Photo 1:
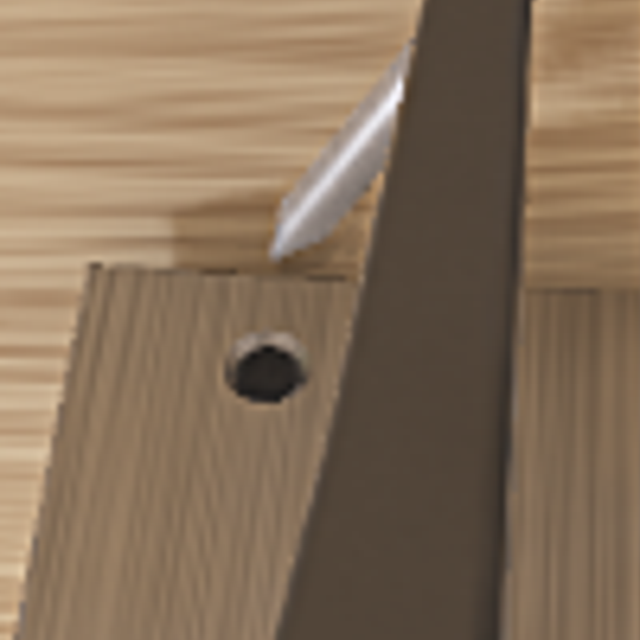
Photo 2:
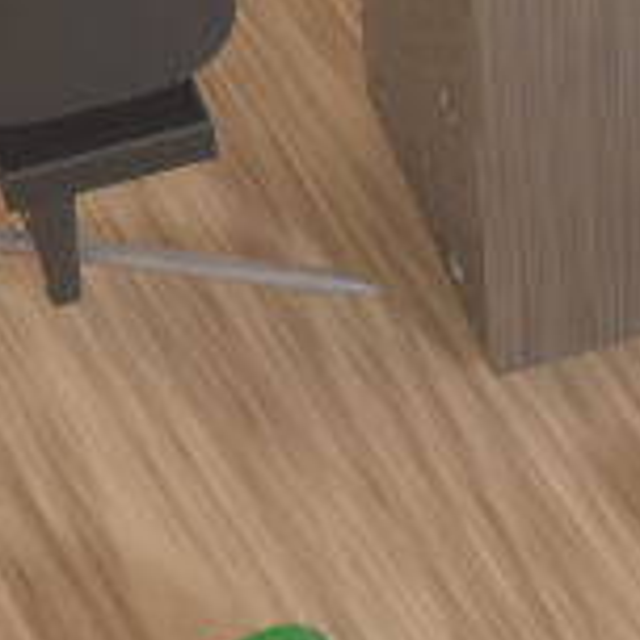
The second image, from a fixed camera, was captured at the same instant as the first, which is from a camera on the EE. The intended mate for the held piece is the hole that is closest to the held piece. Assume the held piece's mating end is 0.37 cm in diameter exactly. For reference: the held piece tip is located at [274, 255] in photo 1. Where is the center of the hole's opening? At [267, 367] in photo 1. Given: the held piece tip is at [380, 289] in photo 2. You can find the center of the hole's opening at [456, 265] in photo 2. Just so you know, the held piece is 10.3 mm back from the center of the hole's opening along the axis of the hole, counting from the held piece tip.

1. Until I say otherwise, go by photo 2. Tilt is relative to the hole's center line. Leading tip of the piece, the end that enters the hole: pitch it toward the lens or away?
Away
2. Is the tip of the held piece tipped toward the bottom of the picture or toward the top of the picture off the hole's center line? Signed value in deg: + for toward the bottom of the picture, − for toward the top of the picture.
23
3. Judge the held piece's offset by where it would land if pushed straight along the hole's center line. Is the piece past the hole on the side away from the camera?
Yes
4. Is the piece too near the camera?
No
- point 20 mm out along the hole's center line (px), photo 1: [238, 189]
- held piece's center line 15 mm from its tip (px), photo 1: [366, 143]
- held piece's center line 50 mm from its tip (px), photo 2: [7, 241]
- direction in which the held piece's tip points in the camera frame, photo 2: [0.99, 0.13, -0.02]
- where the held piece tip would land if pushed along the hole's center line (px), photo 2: [454, 269]
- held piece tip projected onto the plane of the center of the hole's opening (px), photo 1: [287, 343]
